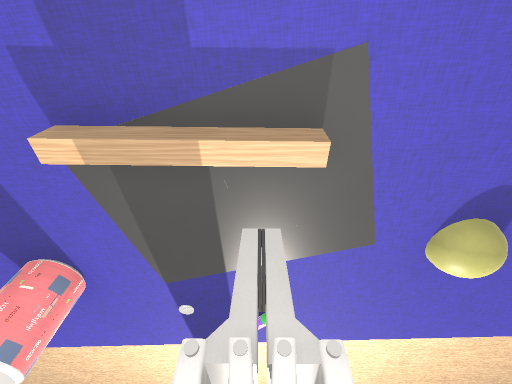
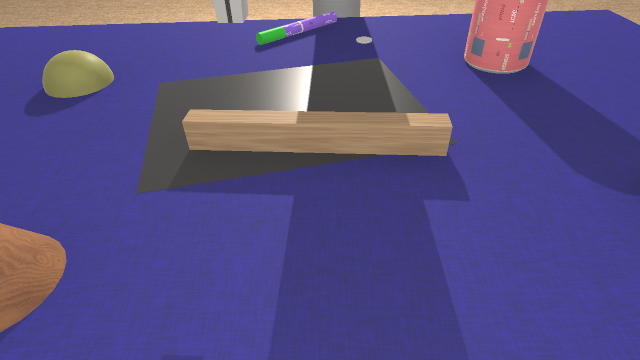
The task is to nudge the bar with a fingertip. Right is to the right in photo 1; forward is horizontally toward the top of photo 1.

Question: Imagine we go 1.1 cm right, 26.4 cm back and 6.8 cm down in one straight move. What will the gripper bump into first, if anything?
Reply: Nothing
